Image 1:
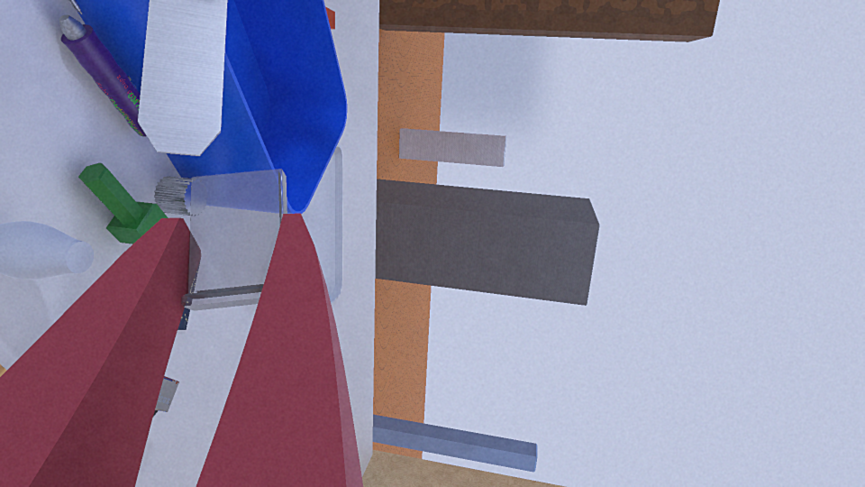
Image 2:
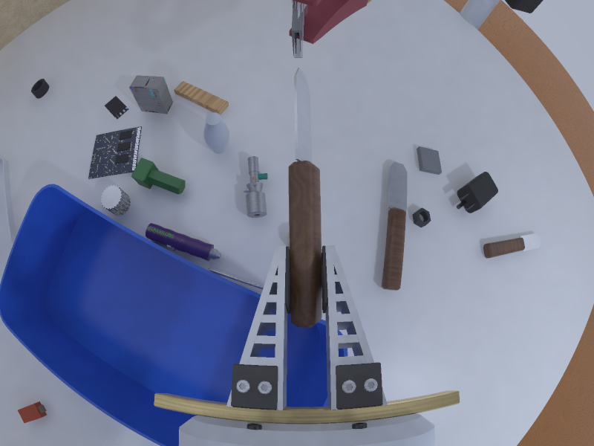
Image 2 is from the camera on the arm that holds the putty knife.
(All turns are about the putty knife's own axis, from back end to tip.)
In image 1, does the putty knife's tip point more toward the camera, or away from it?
toward

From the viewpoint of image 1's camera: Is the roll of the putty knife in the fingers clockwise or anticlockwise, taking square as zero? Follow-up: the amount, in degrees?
20° clockwise
